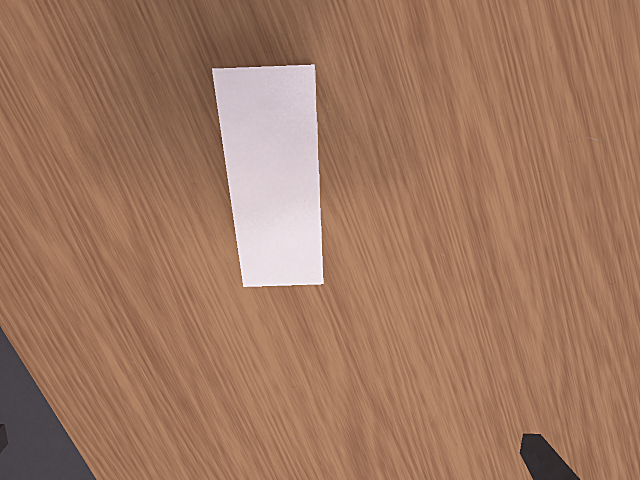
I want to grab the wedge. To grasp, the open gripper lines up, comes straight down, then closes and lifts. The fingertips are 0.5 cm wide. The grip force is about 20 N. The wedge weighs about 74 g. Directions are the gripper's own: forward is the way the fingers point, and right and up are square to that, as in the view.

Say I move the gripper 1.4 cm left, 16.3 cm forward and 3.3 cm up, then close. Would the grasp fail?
No
